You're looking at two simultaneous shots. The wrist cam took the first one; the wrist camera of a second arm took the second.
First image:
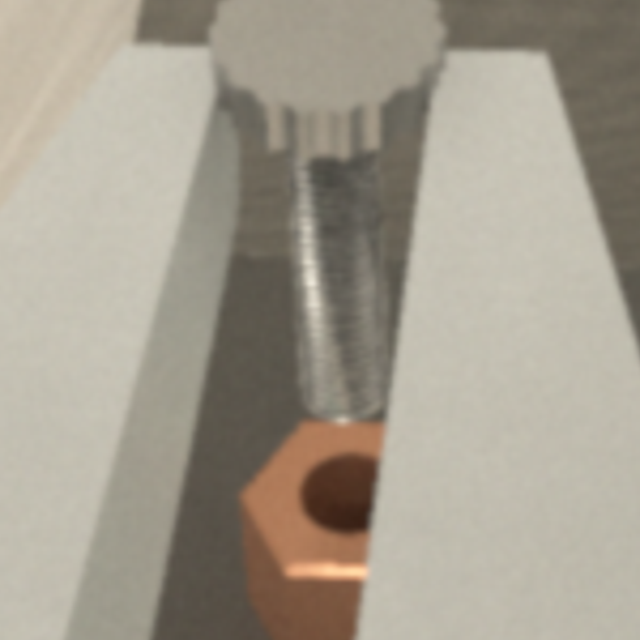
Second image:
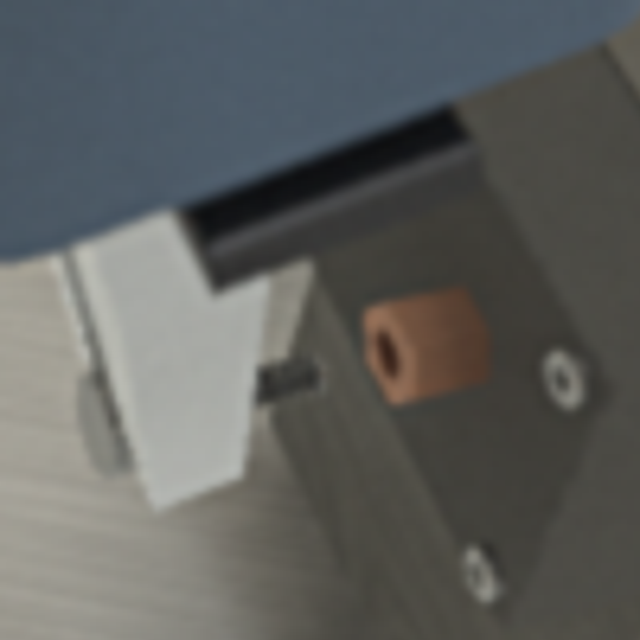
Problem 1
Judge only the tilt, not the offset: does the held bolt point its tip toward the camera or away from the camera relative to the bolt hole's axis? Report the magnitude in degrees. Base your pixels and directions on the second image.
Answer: 0 deg
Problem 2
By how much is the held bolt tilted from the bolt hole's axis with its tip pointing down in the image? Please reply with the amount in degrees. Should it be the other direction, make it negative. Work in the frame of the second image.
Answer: 0
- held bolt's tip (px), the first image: [345, 391]
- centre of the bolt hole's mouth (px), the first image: [350, 493]
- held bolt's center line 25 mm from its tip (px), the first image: [329, 73]
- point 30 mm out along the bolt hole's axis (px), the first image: [331, 132]
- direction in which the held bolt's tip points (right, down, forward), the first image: [-0.02, 0.76, 0.66]
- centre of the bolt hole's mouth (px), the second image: [387, 354]
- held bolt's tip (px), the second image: [316, 372]
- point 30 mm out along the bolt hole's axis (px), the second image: [153, 412]
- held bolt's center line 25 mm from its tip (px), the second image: [119, 421]
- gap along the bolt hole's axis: 9.2 mm
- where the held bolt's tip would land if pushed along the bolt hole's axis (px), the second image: [387, 354]
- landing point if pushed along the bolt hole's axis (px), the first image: [350, 493]
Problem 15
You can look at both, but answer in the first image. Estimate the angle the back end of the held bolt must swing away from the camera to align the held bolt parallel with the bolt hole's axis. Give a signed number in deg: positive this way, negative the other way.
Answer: 0
